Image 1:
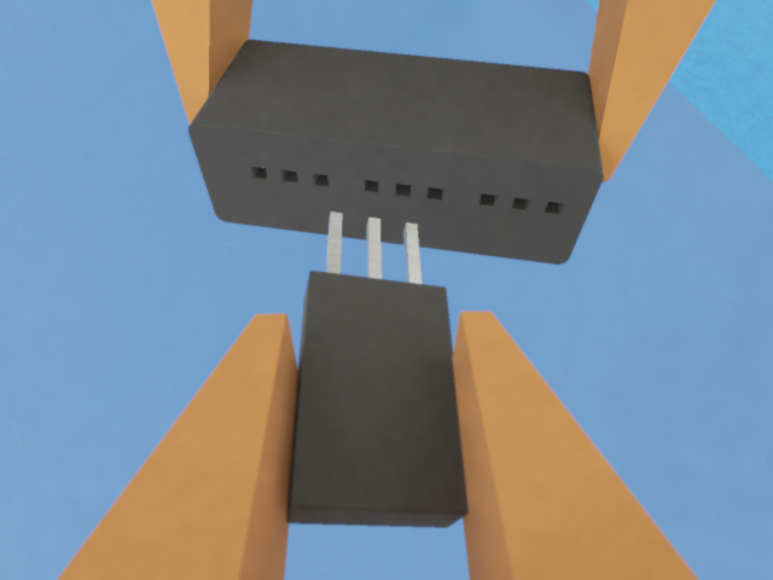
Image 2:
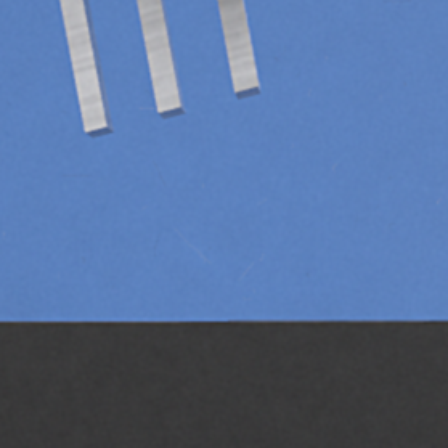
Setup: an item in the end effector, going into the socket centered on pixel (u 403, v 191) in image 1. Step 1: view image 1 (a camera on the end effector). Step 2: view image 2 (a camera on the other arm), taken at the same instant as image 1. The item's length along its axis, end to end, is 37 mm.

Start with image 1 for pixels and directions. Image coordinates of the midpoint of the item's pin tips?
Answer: (373, 221)
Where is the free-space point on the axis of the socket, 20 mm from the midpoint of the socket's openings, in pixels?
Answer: (382, 289)
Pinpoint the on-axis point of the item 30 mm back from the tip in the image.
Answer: (375, 443)
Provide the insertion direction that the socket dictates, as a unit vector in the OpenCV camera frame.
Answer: [0.16, -0.77, 0.62]
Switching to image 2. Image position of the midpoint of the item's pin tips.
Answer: (172, 113)
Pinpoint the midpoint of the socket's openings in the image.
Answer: (143, 321)
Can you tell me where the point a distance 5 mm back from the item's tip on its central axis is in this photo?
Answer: (157, 37)
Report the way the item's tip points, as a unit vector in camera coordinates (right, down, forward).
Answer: [0.19, 0.98, 0.02]
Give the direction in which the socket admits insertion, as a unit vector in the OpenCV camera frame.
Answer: [0.00, 1.00, 0.06]
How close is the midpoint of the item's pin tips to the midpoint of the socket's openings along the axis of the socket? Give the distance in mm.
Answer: 13.7 mm
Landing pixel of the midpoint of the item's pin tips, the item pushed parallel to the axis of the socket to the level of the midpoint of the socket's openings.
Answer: (173, 322)
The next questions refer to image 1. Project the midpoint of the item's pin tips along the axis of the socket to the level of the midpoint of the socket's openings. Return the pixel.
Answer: (389, 157)
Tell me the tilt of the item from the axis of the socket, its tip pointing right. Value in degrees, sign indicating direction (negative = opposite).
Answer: -11
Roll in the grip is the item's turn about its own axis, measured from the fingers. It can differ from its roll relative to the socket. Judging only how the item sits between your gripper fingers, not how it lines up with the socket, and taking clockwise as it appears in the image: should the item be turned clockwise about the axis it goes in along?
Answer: No
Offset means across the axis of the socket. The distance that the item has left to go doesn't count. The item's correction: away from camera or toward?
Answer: Away from the camera.
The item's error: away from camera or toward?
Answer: Toward the camera.
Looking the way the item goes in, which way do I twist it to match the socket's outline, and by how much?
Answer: Counterclockwise, 13°
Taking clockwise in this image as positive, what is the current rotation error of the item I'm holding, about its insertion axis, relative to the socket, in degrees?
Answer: +13°
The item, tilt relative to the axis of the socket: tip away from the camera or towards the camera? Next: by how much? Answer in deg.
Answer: towards, 1°
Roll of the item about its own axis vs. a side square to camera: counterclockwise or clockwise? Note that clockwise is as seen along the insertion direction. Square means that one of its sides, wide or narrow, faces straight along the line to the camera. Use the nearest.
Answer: clockwise
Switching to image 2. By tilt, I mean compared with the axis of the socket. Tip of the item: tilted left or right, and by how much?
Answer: Right by 10°
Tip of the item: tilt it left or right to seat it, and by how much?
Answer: Left by 10°
